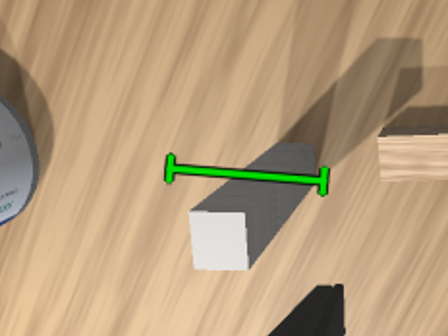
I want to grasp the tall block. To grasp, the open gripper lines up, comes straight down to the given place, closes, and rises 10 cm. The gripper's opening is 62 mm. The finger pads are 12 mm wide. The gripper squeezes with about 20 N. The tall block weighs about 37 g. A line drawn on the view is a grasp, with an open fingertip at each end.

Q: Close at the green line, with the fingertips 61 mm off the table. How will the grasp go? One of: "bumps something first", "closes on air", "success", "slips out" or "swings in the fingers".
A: success
